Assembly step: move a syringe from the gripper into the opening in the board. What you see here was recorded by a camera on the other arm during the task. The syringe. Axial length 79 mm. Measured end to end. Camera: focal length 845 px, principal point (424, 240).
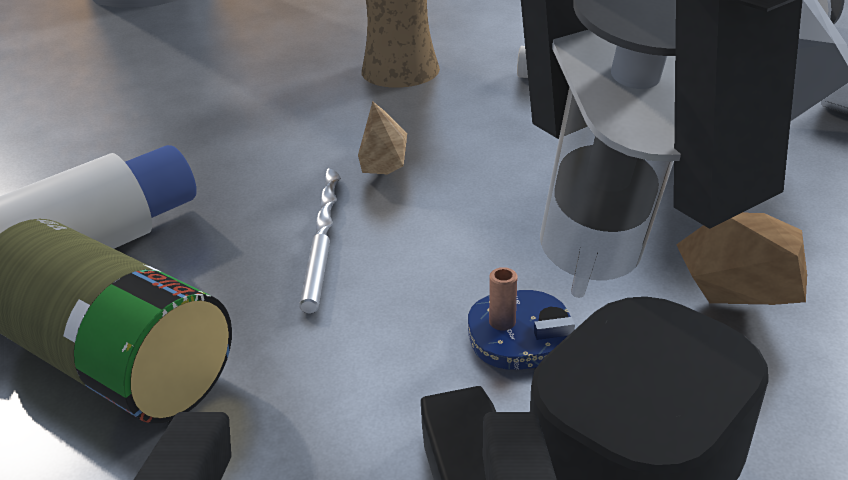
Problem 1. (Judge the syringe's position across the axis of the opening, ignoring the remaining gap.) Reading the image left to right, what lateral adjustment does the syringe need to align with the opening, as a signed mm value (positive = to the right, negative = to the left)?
-18.6 mm
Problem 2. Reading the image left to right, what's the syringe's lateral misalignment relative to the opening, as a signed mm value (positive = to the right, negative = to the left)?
+18.6 mm
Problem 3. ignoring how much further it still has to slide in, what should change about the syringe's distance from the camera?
make it farther
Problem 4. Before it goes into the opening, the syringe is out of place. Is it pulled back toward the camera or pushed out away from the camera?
Pulled back
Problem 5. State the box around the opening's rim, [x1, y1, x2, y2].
[494, 269, 512, 280]
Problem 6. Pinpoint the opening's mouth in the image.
(503, 274)
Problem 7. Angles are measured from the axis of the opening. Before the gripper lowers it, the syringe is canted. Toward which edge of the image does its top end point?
Right
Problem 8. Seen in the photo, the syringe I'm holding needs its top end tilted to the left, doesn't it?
Yes
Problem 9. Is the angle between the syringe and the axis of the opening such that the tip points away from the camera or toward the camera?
Away
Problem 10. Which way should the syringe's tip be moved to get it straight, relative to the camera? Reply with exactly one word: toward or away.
toward
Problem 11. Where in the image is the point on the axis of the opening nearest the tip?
(503, 269)
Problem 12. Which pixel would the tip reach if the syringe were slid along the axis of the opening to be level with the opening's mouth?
(577, 297)
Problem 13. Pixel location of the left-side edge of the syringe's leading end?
(570, 291)
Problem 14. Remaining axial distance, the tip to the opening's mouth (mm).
1.7 mm
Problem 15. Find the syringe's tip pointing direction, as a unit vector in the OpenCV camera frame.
[-0.04, 0.70, 0.72]
